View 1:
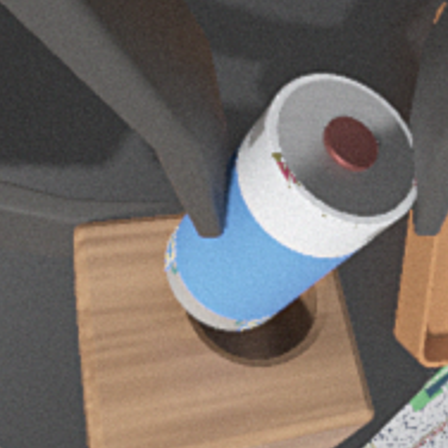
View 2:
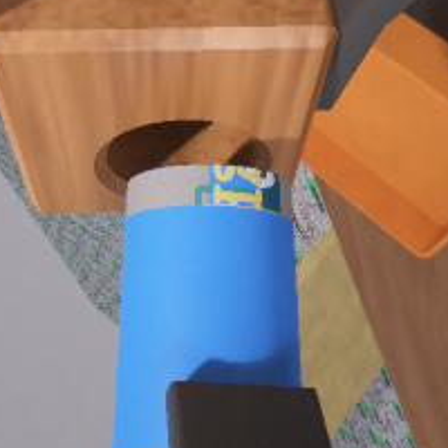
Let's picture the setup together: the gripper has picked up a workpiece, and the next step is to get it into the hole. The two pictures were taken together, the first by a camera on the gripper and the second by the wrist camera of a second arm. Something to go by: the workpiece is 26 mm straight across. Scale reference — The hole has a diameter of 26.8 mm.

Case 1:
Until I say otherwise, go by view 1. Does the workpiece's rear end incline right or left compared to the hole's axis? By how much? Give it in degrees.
11° right

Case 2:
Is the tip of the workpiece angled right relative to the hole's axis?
no
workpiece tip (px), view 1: [228, 266]
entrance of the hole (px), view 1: [257, 293]
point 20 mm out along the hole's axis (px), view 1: [278, 253]
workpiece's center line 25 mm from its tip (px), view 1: [279, 214]
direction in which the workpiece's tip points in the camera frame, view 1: [-0.46, 0.48, 0.75]
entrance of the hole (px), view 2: [182, 167]
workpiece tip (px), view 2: [209, 186]
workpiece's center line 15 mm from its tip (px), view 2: [208, 285]
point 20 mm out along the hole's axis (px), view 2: [187, 282]
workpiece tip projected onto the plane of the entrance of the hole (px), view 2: [206, 147]
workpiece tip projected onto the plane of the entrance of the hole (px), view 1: [222, 280]

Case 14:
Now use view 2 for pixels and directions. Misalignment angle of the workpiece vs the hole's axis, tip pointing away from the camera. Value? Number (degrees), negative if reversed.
-11

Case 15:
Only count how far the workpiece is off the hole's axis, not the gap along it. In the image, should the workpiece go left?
Yes

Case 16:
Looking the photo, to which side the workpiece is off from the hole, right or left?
Right
